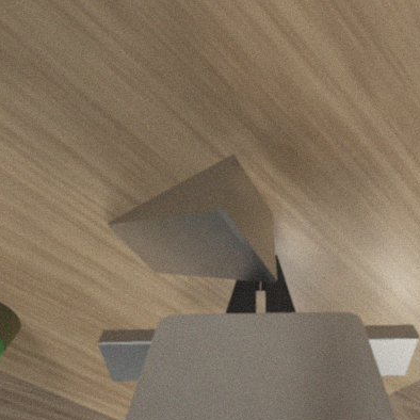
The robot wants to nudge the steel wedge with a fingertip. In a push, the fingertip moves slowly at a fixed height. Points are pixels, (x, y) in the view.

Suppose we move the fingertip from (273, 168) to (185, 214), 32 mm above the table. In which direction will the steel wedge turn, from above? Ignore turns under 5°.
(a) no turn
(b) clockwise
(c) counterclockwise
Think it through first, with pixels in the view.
In the view, it goes mostly left.
The center of mass is at (203, 226). Projected to the push's height, it's at (198, 247).
The push's line passes above the center of mass.
Pushing left, above the center of mass, turns it counterclockwise.
Answer: c
